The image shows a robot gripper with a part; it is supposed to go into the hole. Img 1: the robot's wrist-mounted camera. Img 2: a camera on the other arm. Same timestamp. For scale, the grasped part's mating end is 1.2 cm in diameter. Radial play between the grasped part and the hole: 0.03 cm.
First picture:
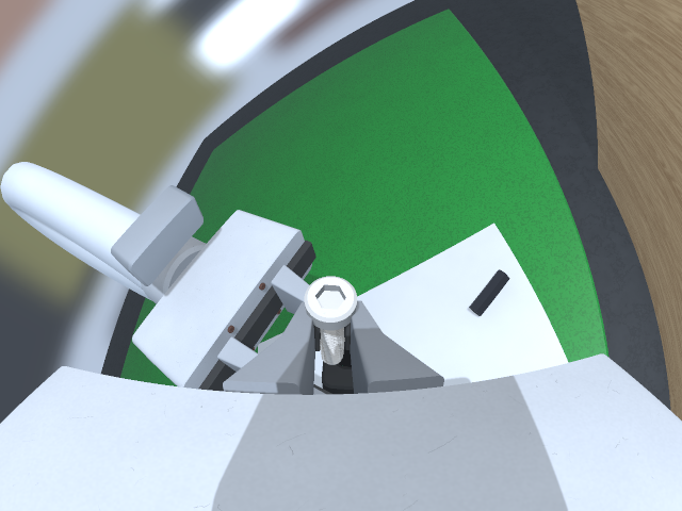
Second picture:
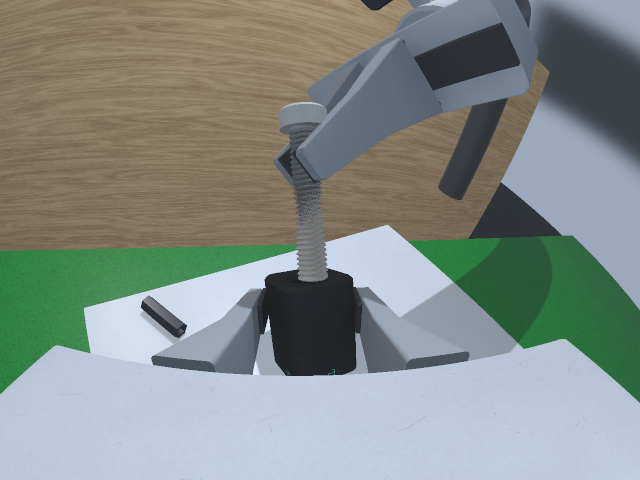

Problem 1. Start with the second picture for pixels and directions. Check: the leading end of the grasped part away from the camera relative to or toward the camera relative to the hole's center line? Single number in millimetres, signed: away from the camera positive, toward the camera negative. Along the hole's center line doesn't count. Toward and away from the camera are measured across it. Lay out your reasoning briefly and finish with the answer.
The second picture: tip at (313, 278), hole at (303, 278)
The first picture: tip at (332, 354), hole at (347, 355)
Let g be the gap along the axis, d the offset away from the second picture's camera, and s the offset to the right in the second picture
s ≈ 3.8 mm
In the second picture it looks -0.3 mm out along the axis: 0.97 g + 0.23 d = -0.3
In the first picture it looks -8.0 mm across the axis (right is positive): 0.94 d - 0.34 s = -8.0
Solving: g = 1.4 mm, d = -7.1 mm
Final answer: -7.1

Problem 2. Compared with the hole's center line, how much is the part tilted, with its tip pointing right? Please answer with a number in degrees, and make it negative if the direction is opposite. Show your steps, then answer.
Tip at (313, 278)
50 mm back along its center line: (304, 147)
If it were straight, that would be at (302, 147)
The difference has a component of 2.4 px right
At about 2.65 px/mm, that's 2.4 / 2.65 = 0.9 mm
Its back end leans asin(0.9 / 50) = 1° that way, so its tip points left
Final answer: -1
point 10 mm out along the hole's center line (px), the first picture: (348, 349)
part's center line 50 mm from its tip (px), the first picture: (331, 315)
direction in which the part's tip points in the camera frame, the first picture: [0.02, 0.59, 0.81]
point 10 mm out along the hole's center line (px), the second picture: (301, 254)
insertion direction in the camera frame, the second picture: [0.08, 0.99, 0.10]
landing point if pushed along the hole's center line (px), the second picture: (313, 281)
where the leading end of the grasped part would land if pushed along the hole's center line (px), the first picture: (332, 355)

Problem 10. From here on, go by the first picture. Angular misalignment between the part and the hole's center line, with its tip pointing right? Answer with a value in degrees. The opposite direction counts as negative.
1

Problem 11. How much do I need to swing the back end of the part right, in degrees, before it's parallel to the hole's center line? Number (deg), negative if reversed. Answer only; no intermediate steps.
1
